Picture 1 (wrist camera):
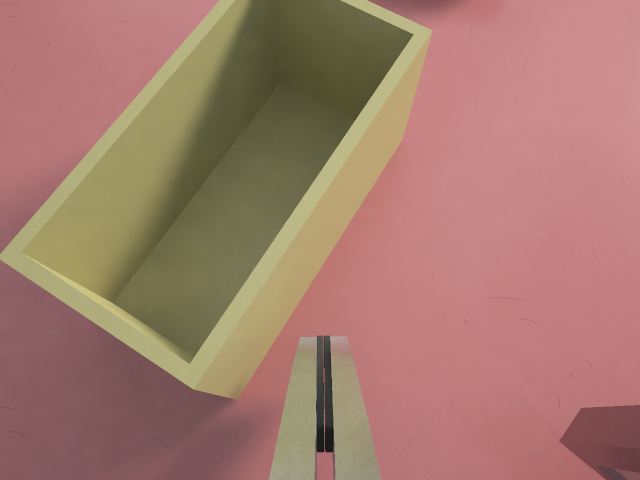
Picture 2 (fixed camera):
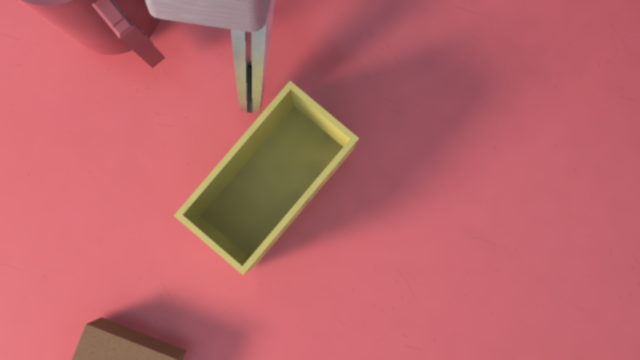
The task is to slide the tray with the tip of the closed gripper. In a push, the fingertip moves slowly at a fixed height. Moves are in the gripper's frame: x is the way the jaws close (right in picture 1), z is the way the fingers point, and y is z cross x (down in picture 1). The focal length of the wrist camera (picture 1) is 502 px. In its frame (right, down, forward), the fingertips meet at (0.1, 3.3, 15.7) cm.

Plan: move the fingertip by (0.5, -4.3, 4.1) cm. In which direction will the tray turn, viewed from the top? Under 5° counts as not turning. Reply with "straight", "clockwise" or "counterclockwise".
counterclockwise
